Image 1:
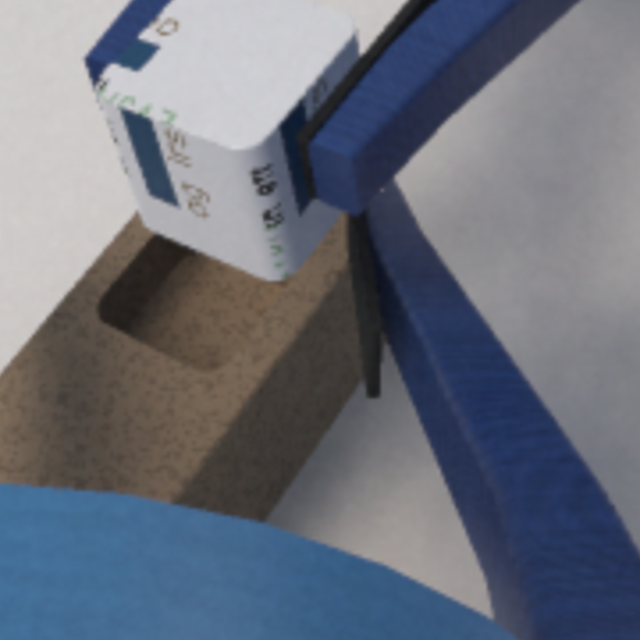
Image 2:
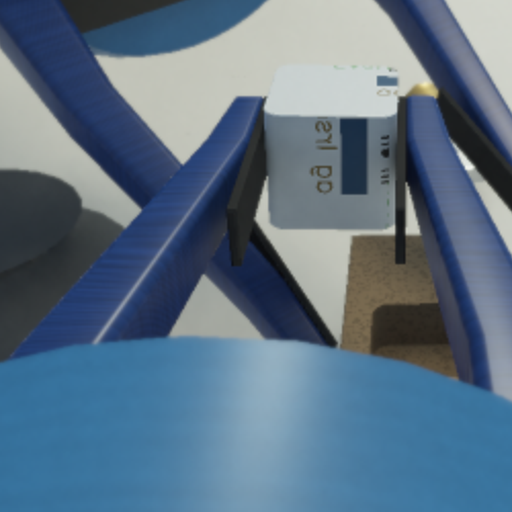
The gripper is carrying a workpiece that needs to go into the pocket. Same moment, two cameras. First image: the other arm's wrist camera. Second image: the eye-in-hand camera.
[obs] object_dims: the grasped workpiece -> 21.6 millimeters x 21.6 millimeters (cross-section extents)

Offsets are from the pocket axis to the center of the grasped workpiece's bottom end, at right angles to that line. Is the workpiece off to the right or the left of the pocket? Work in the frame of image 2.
It's off to the left.
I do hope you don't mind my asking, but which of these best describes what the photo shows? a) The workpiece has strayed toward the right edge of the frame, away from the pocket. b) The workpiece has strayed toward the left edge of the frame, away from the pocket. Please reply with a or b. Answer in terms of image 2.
b
